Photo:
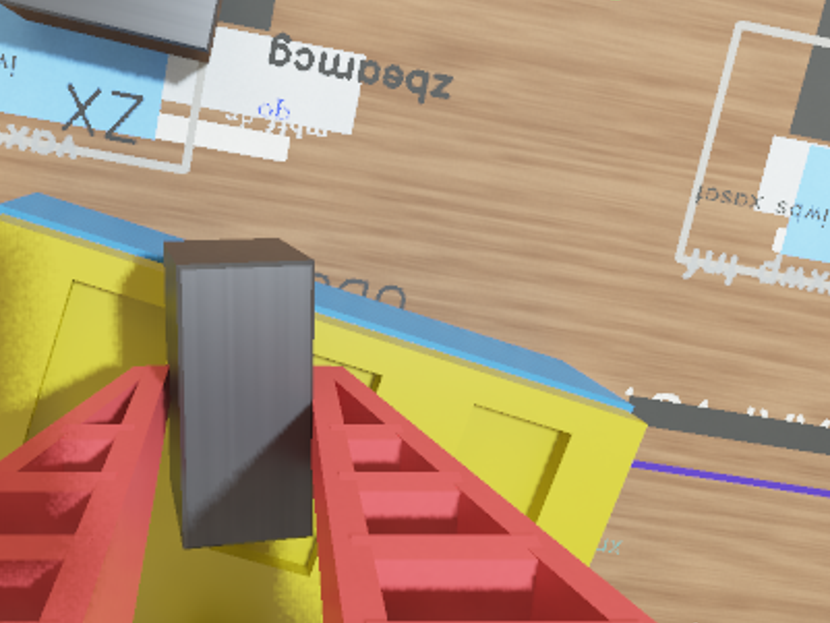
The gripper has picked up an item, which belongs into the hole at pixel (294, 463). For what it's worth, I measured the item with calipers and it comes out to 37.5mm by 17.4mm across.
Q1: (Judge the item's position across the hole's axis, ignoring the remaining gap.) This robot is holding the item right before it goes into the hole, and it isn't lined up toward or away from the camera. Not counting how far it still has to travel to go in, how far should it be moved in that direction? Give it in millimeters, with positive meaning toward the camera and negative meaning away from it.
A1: -23.7 mm
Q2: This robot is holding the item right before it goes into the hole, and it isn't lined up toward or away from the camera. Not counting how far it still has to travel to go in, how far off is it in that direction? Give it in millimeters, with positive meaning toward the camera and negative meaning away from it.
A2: +23.7 mm
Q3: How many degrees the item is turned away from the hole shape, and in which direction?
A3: 18.8° counterclockwise
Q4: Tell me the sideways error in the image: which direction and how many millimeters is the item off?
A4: Left, 8.6 mm
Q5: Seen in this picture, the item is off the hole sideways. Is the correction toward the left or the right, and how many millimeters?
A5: Toward the right, 8.6 mm
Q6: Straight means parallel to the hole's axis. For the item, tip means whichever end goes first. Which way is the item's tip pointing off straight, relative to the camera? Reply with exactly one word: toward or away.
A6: toward
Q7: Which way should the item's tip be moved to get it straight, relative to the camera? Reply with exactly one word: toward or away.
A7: away
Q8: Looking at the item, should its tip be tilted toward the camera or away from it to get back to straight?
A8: away
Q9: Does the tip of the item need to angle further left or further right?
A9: Further right
